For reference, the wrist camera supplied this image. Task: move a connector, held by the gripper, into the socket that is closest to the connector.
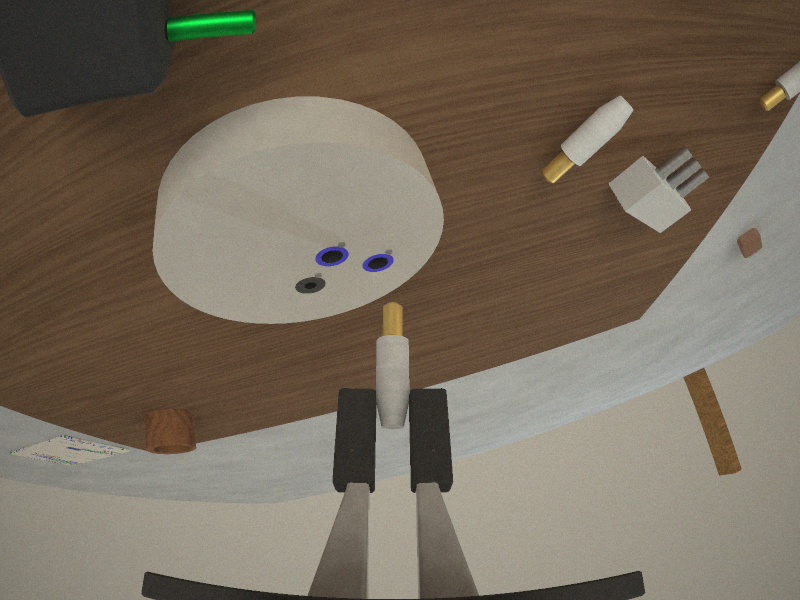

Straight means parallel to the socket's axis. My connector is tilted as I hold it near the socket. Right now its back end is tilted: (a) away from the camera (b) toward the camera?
b
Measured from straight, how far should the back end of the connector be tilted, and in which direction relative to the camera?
2°, away from the camera
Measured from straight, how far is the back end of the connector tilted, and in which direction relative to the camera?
2°, toward the camera
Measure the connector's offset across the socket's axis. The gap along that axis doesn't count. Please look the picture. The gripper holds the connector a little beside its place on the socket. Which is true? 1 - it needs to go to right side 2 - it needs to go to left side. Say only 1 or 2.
2
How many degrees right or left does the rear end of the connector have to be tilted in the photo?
13° right.
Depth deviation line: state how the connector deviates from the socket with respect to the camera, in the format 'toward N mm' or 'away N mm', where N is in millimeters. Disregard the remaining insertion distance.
away 4.1 mm
